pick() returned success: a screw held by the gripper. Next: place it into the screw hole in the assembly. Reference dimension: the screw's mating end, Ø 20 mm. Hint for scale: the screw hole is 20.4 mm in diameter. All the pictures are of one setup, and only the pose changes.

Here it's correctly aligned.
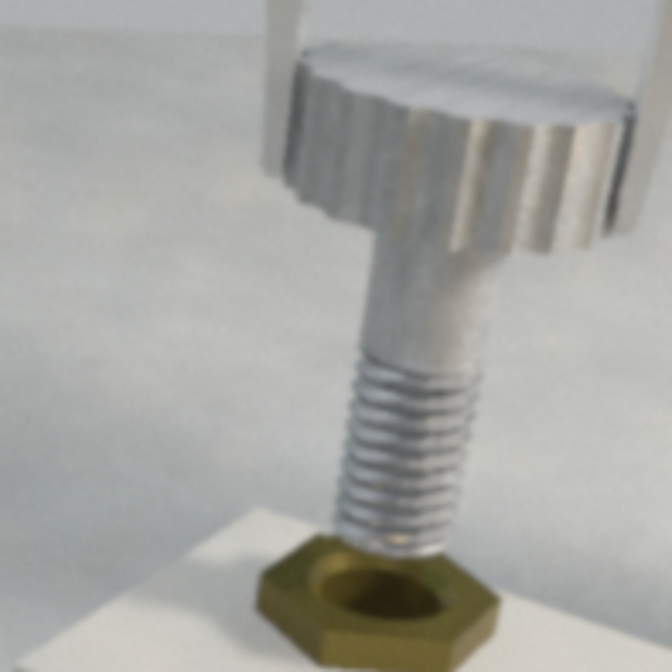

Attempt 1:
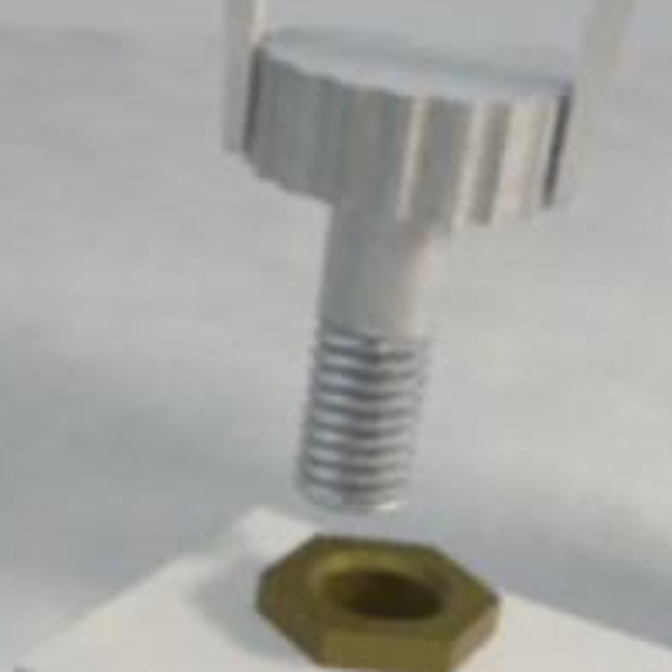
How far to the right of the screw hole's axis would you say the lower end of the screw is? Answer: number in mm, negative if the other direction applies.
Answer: -7.8
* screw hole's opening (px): [381, 585]

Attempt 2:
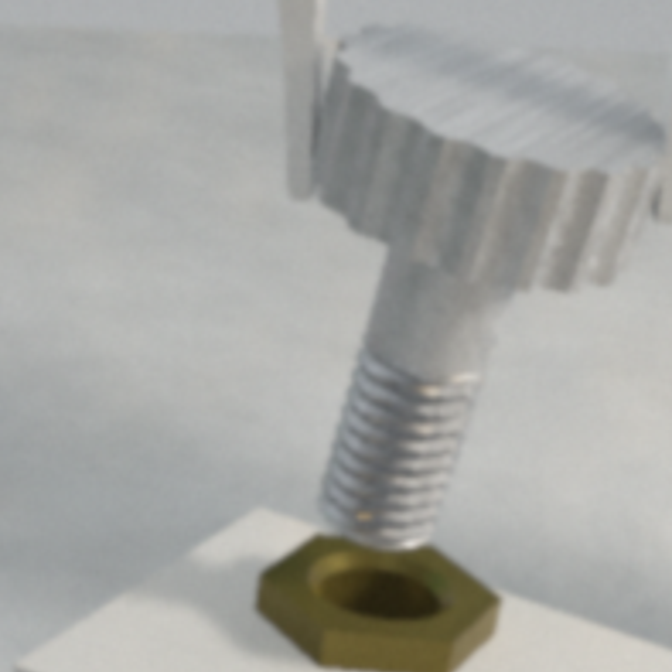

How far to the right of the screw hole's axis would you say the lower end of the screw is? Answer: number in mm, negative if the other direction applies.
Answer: -3.0
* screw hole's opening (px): [381, 585]

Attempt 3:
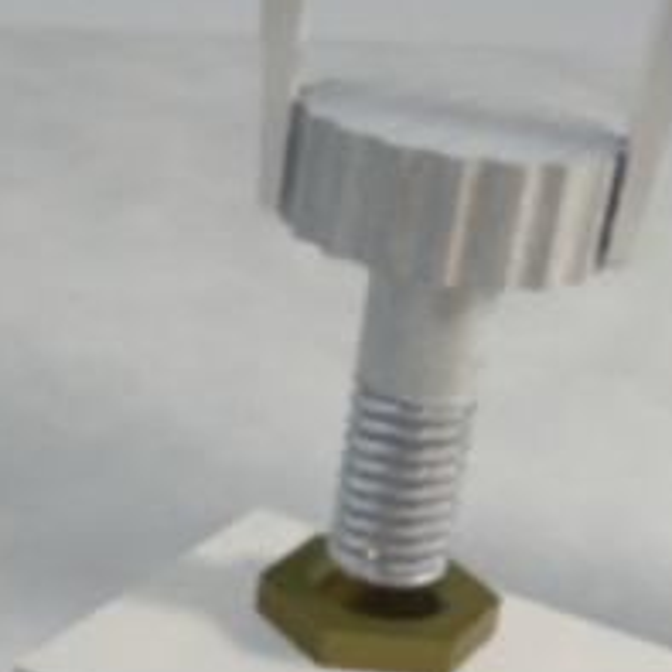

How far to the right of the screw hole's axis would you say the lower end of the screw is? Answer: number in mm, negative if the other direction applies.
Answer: 0.0
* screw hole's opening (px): [381, 585]

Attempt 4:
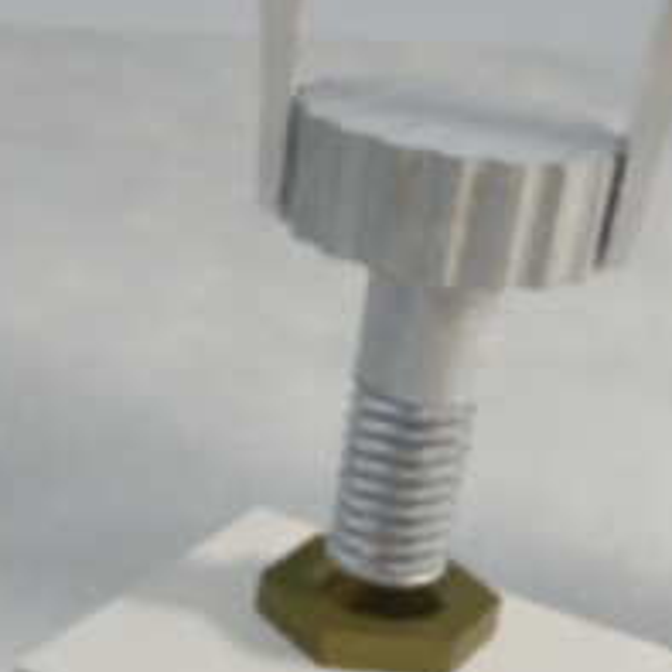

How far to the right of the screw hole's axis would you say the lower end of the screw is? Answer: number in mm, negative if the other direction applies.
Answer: -0.1
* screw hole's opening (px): [381, 585]

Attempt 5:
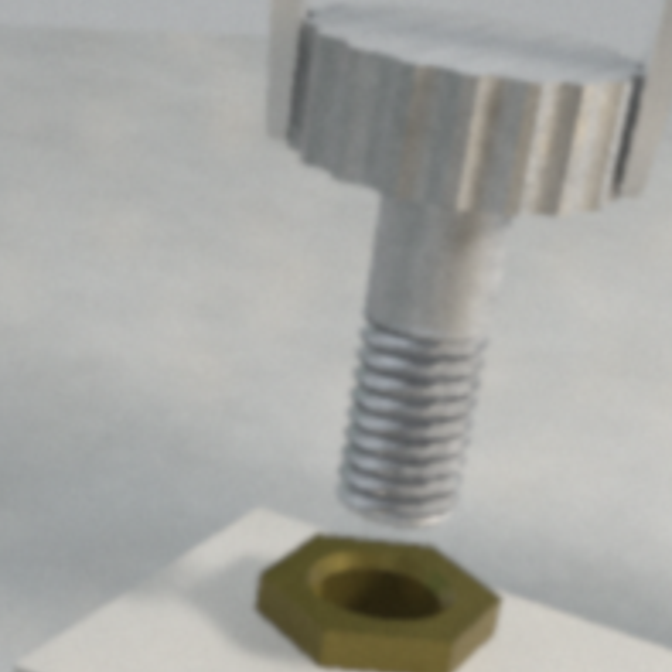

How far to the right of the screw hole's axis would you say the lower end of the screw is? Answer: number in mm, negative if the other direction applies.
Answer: -0.1
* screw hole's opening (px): [381, 585]

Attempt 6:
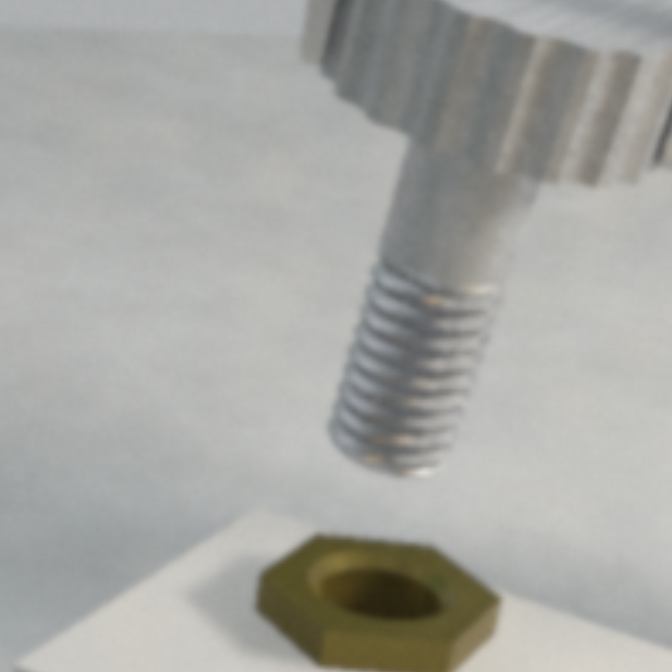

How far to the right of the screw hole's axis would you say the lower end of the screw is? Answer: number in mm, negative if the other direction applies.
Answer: -2.9
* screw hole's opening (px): [381, 585]

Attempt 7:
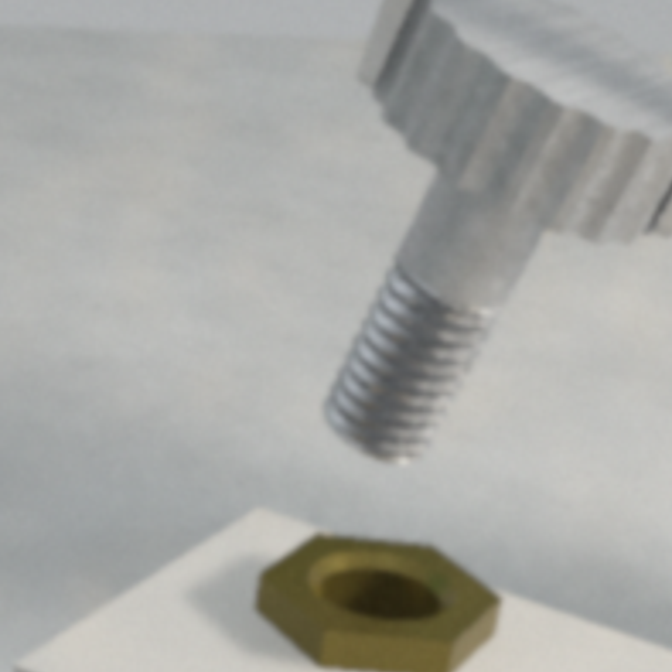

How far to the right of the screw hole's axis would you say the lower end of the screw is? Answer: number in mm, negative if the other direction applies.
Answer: -5.7
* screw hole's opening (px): [381, 585]
